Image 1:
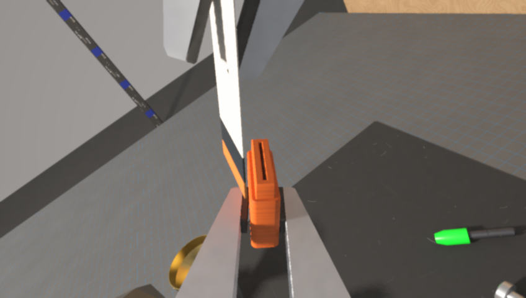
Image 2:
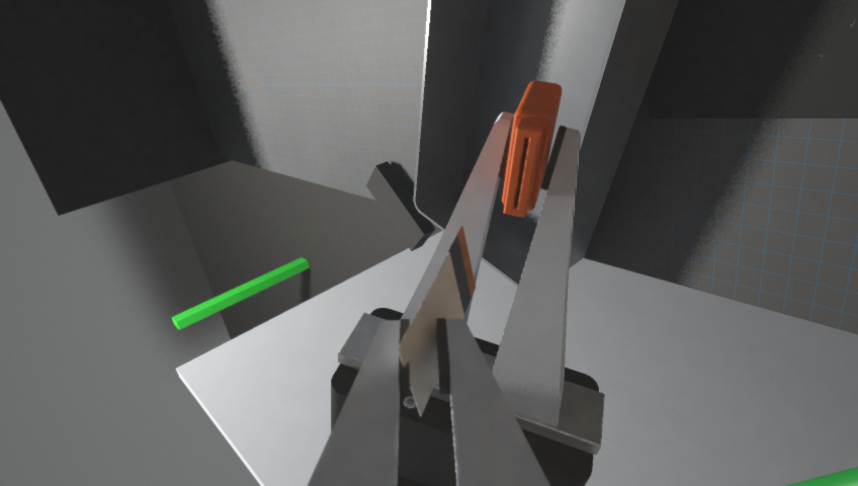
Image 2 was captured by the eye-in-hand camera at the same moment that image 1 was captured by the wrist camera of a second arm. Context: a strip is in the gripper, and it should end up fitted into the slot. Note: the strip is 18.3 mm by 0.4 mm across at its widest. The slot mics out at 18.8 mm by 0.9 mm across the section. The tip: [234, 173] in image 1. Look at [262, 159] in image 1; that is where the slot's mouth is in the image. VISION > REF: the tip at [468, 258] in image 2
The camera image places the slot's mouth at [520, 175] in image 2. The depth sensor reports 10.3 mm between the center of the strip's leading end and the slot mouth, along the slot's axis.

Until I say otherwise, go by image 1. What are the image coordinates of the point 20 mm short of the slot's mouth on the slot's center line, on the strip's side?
[262, 96]
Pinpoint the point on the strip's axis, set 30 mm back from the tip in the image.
[222, 36]
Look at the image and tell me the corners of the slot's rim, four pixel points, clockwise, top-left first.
[258, 142], [261, 142], [266, 179], [263, 179]
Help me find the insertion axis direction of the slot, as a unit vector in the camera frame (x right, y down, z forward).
[0.00, 0.83, 0.56]
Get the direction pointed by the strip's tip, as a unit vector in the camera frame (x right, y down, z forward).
[0.02, 0.84, 0.54]
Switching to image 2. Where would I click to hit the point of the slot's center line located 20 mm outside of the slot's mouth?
[501, 225]
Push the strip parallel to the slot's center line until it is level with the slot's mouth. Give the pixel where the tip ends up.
[479, 233]
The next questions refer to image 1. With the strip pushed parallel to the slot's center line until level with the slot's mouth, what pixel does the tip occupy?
[236, 206]
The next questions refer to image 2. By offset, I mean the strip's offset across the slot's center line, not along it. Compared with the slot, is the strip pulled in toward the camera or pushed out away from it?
Pushed out
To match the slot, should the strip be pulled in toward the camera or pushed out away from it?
Pulled in
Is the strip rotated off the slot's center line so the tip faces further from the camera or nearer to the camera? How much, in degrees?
further, 1°
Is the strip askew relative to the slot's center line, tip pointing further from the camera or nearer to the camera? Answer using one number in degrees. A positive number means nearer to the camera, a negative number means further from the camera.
-1
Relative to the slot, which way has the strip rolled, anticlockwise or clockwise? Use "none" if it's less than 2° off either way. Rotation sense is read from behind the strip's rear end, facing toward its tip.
anticlockwise
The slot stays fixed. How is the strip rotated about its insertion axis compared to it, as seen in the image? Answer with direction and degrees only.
counterclockwise 15 degrees
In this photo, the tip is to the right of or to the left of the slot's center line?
left
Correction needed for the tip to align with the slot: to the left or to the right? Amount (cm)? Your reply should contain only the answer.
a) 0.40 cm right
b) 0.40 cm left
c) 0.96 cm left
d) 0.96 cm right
a
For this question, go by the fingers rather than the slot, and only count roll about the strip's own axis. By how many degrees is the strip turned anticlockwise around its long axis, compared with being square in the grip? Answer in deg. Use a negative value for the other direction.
12
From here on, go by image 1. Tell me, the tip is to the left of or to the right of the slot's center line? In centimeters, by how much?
left, 0.73 cm
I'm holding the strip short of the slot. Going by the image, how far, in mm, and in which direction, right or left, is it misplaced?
7.3 mm, left
